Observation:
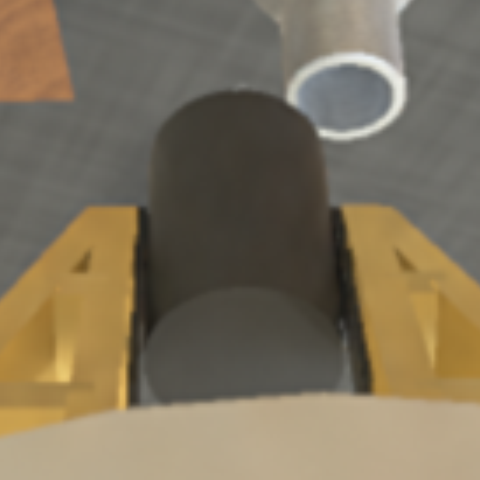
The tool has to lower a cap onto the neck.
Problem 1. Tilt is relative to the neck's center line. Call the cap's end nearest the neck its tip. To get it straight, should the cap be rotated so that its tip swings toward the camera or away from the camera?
Toward the camera
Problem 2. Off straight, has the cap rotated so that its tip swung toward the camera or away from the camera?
Away from the camera
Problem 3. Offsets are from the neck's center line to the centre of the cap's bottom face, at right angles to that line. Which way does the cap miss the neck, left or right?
left
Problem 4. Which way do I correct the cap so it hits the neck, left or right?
right
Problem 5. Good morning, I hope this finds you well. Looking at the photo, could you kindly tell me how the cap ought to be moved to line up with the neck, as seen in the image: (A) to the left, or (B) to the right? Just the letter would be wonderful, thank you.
B
